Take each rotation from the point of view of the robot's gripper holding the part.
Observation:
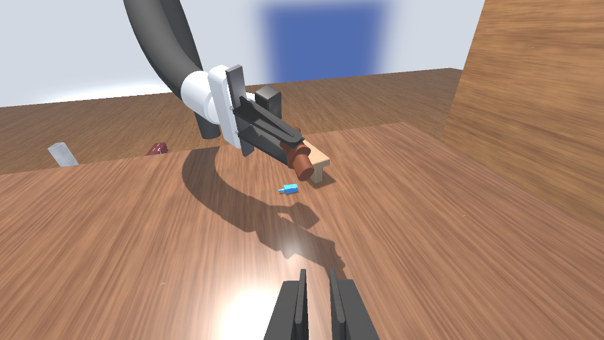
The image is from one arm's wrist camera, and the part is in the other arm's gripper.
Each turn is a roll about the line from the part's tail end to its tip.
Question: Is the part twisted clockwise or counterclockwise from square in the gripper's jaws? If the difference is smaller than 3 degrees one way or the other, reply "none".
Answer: Counterclockwise
